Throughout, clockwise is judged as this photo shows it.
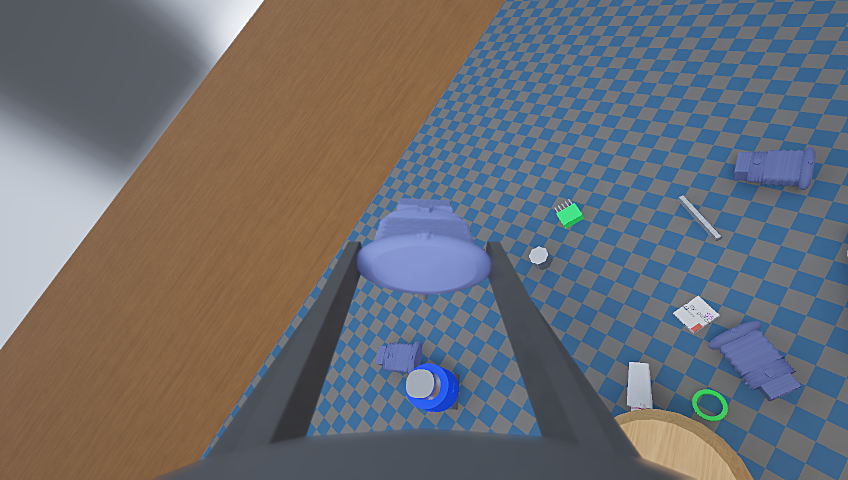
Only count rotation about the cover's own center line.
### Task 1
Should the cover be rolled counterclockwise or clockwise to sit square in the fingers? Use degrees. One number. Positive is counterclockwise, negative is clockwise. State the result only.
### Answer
+2
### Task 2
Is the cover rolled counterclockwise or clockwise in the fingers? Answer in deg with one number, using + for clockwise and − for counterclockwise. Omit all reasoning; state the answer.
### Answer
+2
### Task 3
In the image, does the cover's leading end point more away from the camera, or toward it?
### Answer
away
